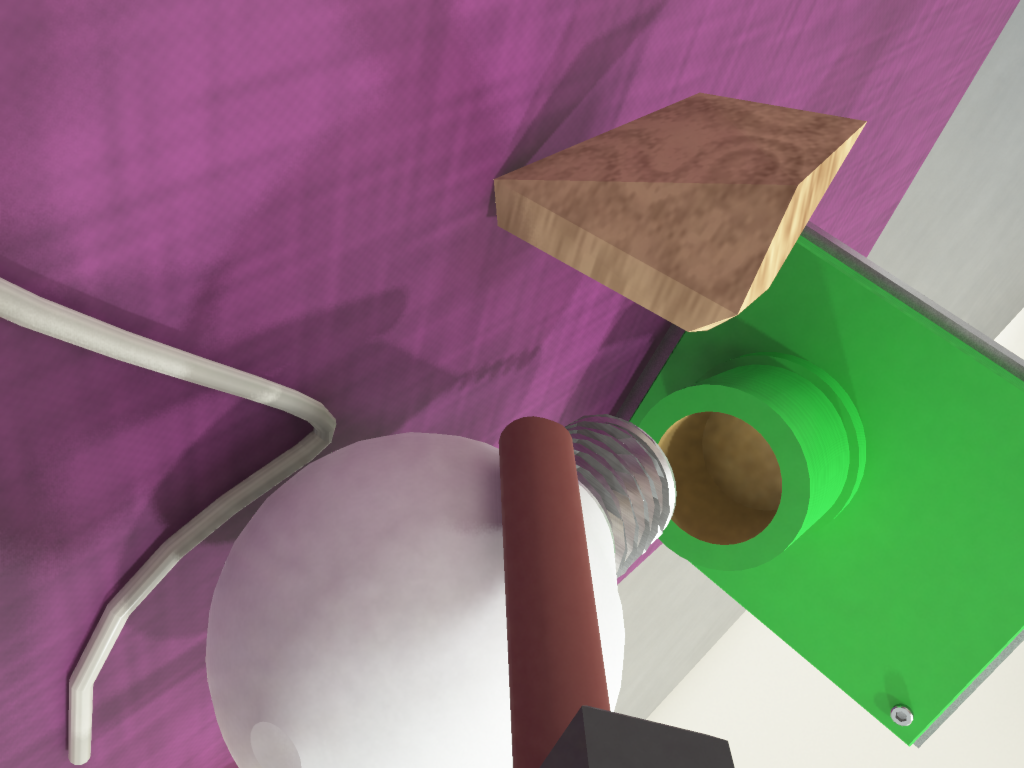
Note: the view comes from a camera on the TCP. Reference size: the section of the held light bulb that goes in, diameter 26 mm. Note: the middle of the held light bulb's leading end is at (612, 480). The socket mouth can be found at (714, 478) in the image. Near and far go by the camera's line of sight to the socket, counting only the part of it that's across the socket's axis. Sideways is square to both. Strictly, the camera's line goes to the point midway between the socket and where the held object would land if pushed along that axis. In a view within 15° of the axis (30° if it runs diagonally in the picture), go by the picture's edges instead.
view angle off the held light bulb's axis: 34.4 deg
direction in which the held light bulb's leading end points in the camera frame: [0.52, -0.28, 0.80]
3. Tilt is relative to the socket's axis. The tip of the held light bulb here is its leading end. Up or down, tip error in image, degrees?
Up 6.4°
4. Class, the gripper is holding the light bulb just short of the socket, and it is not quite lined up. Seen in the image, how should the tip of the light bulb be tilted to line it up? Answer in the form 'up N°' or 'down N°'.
down 6.4°
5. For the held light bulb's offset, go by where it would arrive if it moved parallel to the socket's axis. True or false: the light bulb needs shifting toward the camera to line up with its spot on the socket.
True
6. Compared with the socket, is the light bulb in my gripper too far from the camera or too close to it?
It's too far from the camera.
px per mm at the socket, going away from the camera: 4.6
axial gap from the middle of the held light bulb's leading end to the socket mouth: 27.6 mm
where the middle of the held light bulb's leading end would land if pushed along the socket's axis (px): (676, 447)
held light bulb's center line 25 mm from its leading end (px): (542, 536)
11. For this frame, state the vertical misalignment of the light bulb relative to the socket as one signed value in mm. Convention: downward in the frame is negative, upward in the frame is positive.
+9.0 mm
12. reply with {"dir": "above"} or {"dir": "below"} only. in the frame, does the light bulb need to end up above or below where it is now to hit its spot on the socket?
{"dir": "below"}
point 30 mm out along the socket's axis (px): (648, 519)
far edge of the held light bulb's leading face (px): (566, 507)
